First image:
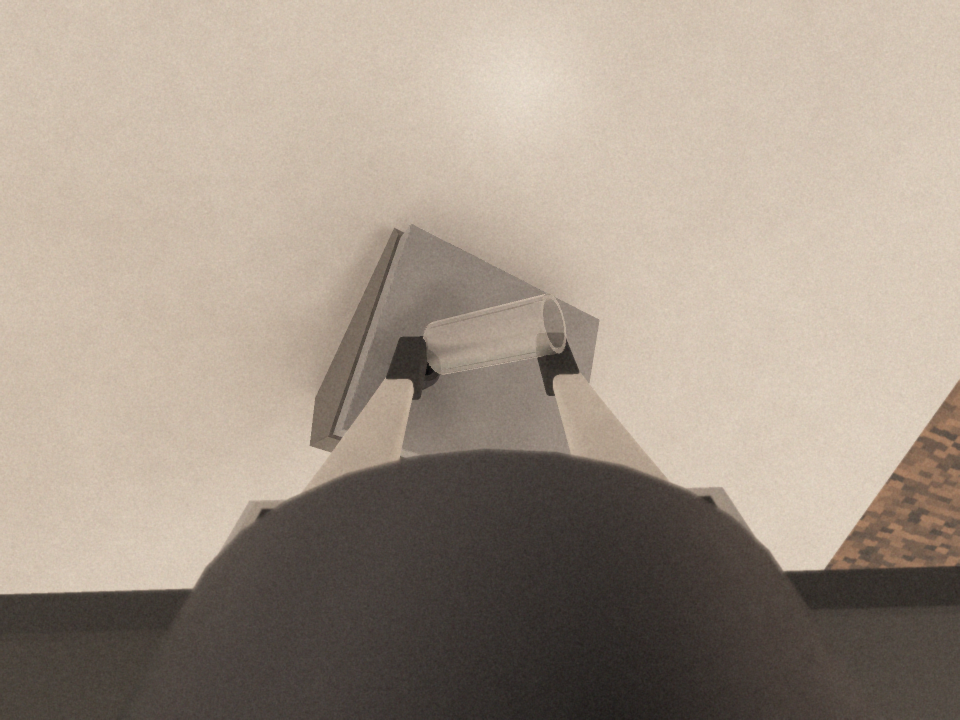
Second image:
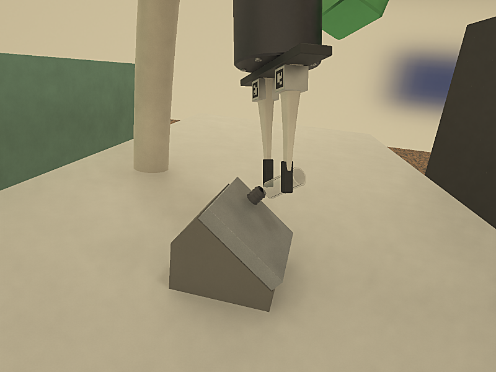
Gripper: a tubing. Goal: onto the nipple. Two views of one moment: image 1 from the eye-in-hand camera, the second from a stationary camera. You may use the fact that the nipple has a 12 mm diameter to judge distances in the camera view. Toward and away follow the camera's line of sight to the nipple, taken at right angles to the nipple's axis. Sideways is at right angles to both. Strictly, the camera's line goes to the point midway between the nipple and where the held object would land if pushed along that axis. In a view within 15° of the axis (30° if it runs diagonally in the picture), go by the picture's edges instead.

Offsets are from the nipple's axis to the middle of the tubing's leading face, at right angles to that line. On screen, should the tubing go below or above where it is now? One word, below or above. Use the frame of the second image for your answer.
above
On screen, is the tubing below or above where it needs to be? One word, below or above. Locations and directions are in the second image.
below
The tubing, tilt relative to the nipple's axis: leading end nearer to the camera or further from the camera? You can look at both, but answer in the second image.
further
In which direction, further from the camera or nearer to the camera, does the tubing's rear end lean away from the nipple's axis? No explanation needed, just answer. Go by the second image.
nearer
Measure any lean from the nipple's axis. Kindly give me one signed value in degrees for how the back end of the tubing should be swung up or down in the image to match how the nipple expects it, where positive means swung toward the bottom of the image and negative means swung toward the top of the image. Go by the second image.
-12°
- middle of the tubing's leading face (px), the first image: [438, 348]
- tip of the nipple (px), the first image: [425, 365]
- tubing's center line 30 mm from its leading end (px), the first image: [536, 327]
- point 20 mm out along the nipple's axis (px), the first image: [455, 346]
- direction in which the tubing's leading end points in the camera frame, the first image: [-0.85, 0.16, 0.50]
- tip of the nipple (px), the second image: [262, 190]
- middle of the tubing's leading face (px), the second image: [269, 190]
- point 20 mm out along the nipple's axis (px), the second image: [279, 174]
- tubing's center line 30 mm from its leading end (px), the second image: [294, 178]
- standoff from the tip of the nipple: 5 mm
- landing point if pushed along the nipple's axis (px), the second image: [265, 194]
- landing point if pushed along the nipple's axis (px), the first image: [431, 352]
